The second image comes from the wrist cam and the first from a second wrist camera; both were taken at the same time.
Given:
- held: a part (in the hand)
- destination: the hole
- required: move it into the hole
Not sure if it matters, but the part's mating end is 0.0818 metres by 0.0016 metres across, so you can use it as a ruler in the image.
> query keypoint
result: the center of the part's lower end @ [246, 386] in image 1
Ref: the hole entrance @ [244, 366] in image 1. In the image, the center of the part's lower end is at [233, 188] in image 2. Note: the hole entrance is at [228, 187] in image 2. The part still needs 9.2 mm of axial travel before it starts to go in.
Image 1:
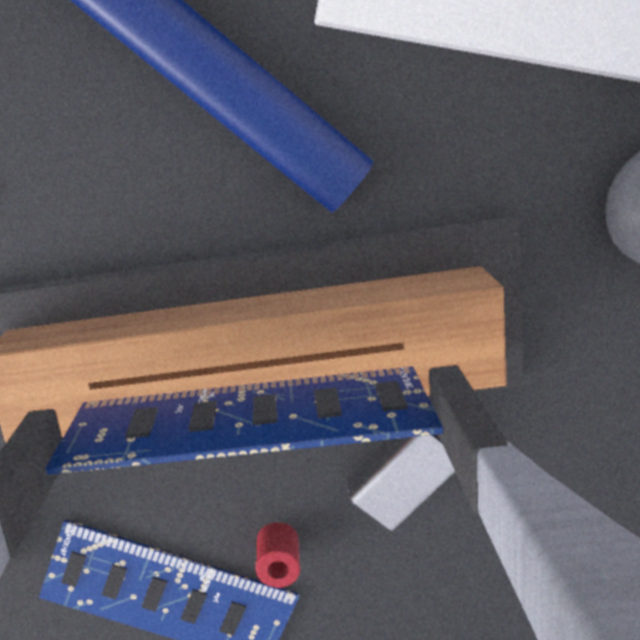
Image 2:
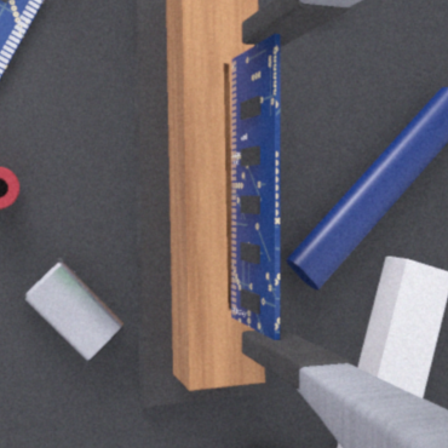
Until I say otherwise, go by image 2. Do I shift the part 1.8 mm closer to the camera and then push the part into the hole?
No. That move goes the wrong way. Move the part 1.8 mm farther from the camera. Then push it straight in.
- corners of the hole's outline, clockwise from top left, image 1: [93, 382], [398, 342], [399, 350], [94, 389]
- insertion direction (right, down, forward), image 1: [0.02, -0.34, 0.94]
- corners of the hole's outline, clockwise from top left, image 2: [223, 67], [229, 67], [233, 306], [228, 306]
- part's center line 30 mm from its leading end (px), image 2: [273, 187]
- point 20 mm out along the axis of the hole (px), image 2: [252, 186]
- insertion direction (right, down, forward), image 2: [-0.28, 0.00, 0.96]
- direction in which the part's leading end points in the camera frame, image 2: [-0.28, 0.00, 0.96]
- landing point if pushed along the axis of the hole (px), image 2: [223, 188]
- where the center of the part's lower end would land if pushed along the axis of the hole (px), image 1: [247, 372]
